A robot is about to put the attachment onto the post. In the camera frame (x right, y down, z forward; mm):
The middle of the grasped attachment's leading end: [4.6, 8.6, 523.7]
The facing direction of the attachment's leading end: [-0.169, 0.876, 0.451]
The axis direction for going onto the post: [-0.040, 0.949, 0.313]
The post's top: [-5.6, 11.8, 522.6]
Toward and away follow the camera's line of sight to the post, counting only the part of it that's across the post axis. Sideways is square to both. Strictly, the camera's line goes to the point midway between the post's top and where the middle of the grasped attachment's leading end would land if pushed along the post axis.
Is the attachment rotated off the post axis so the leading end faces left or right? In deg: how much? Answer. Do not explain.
Left, 7.6 degrees

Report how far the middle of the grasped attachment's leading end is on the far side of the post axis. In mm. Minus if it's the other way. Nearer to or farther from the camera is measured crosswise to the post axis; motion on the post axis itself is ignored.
2.1

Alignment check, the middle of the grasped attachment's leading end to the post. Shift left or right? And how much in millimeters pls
Left, 10.1 mm

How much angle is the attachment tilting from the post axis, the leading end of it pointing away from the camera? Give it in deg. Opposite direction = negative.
8.8
